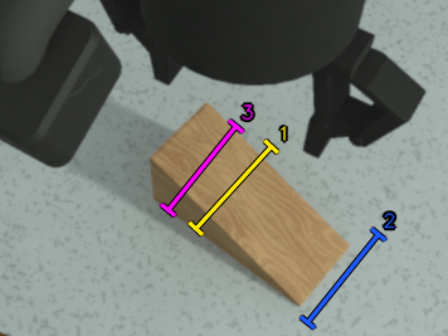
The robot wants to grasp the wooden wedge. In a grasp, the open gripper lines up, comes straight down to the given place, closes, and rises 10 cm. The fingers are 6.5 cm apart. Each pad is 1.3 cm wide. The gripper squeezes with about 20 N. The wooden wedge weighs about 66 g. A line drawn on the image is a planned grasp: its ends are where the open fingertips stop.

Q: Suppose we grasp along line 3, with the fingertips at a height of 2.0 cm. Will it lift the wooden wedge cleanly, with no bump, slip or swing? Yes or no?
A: Yes
